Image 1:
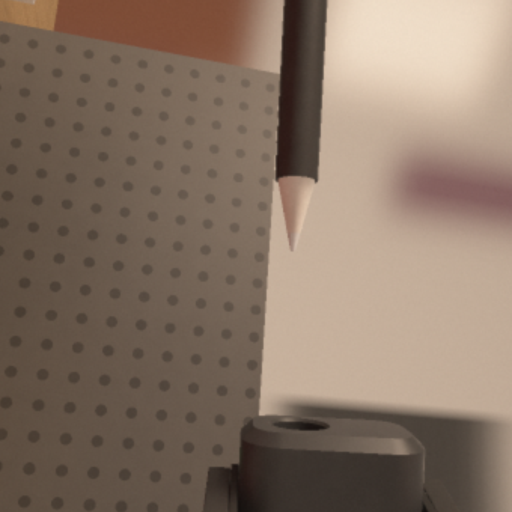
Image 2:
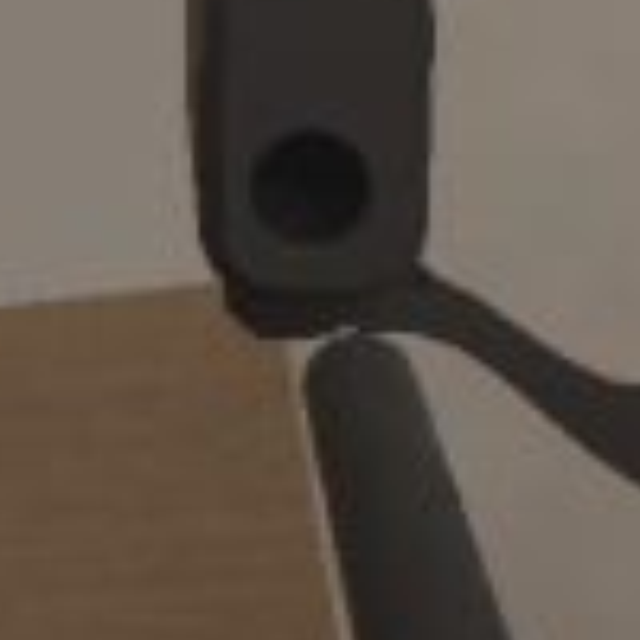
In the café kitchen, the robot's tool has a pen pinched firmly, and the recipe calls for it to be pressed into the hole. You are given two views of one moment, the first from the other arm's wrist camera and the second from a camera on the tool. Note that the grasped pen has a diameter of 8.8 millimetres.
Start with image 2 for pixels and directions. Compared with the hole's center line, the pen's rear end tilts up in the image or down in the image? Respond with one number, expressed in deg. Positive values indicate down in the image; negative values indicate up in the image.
0
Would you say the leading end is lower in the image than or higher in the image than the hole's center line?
lower
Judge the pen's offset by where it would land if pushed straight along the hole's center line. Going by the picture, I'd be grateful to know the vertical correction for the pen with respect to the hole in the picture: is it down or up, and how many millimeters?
Up, 3 mm
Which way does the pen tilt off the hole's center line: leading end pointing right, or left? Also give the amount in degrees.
0 deg
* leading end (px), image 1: (292, 251)
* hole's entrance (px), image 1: (299, 423)
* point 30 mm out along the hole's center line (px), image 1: (306, 279)
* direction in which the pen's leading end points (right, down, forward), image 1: [-0.05, 1.00, 0.02]
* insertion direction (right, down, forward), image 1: [-0.05, 1.00, 0.02]
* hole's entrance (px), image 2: (310, 192)
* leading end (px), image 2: (344, 332)
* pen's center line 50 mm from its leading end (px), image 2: (410, 569)
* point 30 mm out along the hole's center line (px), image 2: (334, 277)
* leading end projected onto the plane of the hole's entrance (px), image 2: (313, 224)
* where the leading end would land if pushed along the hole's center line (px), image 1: (283, 423)
